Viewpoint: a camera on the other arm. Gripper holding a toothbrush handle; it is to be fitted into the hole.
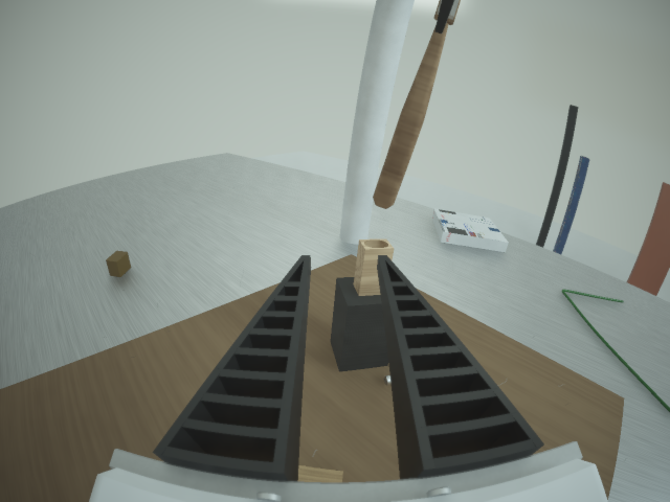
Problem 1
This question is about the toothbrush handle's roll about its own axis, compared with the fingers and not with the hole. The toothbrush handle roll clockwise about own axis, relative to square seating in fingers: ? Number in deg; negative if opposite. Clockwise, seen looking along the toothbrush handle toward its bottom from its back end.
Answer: -4

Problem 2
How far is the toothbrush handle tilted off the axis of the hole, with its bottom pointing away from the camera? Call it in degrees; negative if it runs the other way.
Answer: +5

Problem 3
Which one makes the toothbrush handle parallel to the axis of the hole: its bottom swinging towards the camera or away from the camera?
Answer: Towards

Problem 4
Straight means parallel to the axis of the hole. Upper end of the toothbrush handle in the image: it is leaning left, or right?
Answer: right

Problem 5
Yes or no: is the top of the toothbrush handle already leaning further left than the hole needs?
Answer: no

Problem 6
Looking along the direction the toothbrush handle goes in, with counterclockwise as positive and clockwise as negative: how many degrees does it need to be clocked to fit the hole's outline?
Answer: 27°

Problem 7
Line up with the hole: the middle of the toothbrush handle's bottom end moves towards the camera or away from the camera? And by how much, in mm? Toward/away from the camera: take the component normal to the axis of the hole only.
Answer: 5.9 mm away

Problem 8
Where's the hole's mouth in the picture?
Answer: [376, 243]

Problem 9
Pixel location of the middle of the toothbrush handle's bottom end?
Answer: [381, 206]

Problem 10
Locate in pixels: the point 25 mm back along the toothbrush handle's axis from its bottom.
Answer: [394, 170]

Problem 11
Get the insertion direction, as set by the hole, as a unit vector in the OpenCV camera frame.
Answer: [-0.08, 0.89, 0.45]

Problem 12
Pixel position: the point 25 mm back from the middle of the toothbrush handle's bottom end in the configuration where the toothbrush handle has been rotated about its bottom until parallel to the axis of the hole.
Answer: [386, 167]

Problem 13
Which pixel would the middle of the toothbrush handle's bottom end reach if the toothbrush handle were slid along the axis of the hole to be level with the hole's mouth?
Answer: [375, 247]

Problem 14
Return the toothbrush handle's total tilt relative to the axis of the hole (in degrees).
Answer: 12
